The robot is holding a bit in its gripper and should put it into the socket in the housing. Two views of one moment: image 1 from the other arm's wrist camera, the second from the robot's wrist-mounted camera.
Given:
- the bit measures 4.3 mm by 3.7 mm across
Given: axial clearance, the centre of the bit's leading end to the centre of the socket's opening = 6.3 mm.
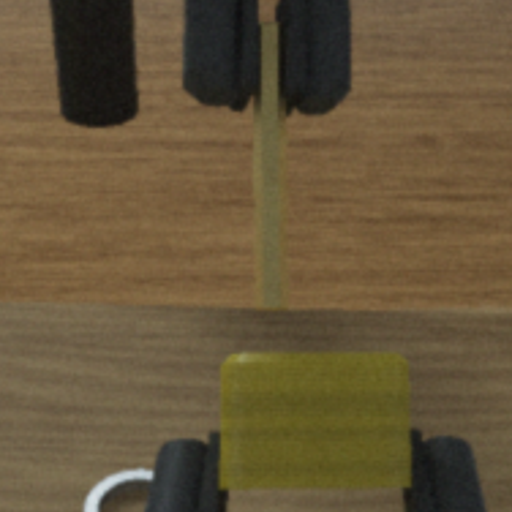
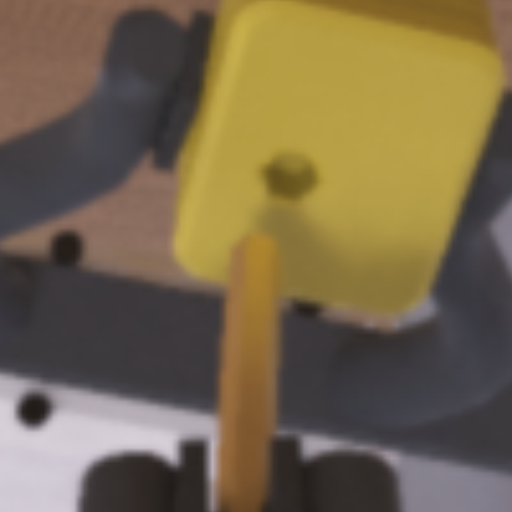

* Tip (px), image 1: (271, 310)
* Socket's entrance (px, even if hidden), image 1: (288, 360)
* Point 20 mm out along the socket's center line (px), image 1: (288, 212)
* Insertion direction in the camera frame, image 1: [0.01, 0.98, -0.18]
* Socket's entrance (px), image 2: (290, 180)
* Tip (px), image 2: (256, 250)
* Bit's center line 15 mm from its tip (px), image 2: (249, 375)
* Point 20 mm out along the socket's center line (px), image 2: (293, 319)
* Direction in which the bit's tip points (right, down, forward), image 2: [0.01, -0.59, 0.81]
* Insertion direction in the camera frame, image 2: [-0.02, -0.51, 0.86]
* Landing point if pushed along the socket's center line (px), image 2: (256, 209)
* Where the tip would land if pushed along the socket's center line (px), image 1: (271, 358)

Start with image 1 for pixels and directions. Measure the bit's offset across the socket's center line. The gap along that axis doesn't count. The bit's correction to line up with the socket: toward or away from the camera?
Away

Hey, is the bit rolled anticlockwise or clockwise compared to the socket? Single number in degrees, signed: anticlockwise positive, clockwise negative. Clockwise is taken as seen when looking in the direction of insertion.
3

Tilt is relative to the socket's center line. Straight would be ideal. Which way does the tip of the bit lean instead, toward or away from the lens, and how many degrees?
Away from the lens, 6°

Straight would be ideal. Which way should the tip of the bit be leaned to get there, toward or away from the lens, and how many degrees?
Toward the lens, 6°
